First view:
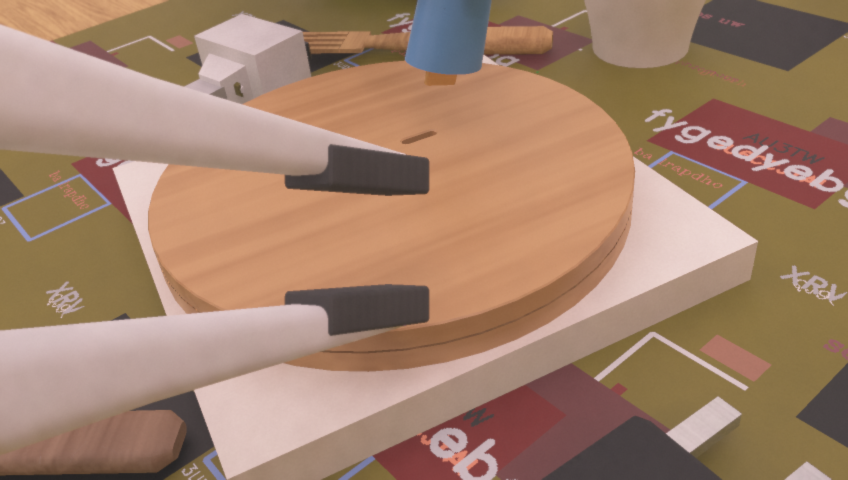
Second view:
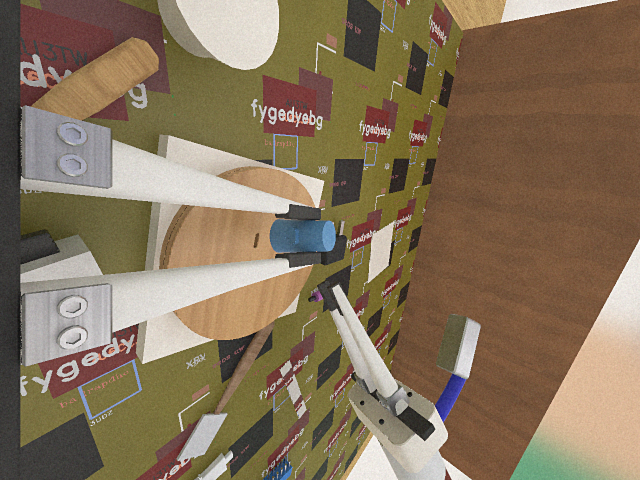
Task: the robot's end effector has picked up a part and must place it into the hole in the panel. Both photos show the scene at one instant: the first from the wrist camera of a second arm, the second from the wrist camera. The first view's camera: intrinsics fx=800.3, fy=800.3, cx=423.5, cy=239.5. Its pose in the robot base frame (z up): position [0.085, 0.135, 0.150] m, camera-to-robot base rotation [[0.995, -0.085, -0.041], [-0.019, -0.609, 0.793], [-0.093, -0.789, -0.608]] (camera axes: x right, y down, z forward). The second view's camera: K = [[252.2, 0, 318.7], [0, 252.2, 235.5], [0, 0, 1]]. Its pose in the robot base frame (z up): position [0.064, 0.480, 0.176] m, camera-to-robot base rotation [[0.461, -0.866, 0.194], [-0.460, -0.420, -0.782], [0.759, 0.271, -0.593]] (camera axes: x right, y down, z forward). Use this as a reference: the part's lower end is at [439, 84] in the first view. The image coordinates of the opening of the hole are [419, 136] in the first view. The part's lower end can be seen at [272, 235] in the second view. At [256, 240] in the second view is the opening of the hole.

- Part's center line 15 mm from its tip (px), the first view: [448, 35]
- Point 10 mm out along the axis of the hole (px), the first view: [415, 107]
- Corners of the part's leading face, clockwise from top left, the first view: [423, 83], [452, 82], [455, 85], [426, 85]
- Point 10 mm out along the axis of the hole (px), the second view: [264, 244]
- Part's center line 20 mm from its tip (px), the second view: [293, 235]
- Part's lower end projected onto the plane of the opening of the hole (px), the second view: [259, 230]
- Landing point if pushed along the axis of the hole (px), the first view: [443, 129]
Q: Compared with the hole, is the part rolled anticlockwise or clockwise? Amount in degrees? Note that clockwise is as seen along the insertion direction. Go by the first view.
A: 0°
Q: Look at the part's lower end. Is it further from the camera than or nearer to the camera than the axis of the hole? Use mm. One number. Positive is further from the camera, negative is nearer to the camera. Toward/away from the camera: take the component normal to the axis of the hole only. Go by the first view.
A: 3
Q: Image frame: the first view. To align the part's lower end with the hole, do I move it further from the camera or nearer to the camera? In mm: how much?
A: 3 mm nearer
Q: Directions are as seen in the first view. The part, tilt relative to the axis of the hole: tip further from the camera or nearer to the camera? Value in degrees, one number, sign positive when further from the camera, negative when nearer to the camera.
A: -5
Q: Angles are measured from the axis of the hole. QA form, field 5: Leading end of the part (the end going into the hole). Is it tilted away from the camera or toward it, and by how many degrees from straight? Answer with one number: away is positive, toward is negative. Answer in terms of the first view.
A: -5°
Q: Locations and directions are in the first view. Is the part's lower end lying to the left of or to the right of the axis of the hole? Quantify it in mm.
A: 8 mm right
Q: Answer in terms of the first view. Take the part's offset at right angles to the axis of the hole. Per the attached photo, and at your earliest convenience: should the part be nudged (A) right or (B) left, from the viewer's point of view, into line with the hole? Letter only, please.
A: B
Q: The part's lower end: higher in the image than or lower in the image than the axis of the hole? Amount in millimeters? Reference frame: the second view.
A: 8 mm higher
